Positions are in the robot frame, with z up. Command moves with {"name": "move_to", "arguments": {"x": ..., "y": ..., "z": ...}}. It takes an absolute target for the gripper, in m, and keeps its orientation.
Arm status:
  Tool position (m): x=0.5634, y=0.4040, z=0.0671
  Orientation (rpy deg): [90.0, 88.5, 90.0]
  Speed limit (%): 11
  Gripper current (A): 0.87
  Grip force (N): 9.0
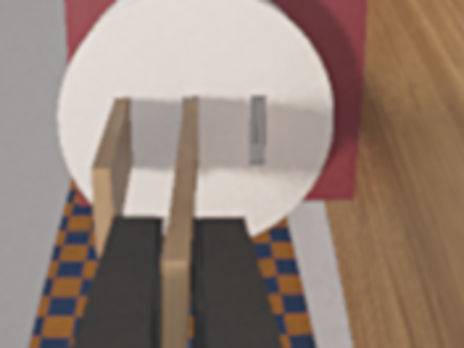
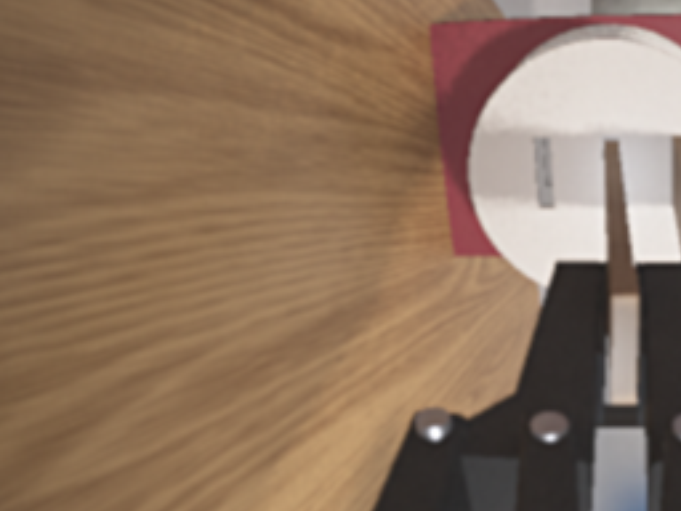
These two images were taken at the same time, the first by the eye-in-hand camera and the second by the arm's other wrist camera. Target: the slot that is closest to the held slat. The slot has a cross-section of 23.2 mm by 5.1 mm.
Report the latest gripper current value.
0.87 A
